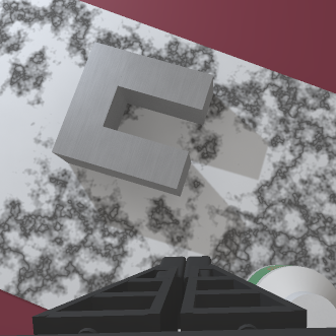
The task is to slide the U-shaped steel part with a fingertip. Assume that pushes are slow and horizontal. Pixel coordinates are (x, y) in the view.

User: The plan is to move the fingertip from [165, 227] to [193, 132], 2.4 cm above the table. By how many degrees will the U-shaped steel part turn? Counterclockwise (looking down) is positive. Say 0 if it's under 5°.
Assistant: 34
